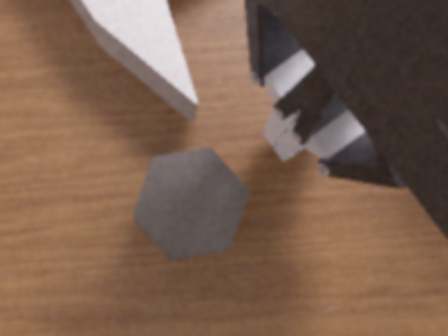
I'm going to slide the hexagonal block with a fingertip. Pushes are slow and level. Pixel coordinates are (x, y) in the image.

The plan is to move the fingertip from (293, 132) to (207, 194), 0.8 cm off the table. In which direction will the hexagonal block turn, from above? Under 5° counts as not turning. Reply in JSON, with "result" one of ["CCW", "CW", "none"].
{"result": "none"}
